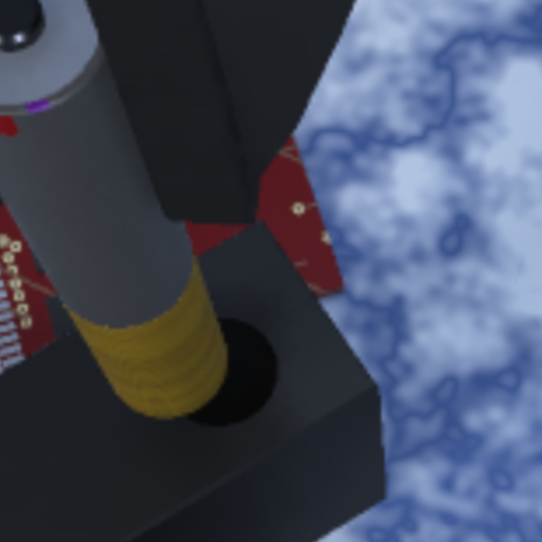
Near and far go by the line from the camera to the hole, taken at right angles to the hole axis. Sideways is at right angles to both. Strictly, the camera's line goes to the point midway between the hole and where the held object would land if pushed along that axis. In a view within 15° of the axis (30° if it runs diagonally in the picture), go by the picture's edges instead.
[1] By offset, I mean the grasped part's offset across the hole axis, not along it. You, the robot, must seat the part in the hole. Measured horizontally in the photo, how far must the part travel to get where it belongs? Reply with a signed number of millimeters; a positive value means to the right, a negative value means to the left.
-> +5.4 mm
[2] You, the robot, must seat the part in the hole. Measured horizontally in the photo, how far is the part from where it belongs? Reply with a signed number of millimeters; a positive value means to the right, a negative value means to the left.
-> -5.4 mm
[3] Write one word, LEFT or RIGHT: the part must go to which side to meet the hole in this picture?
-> RIGHT
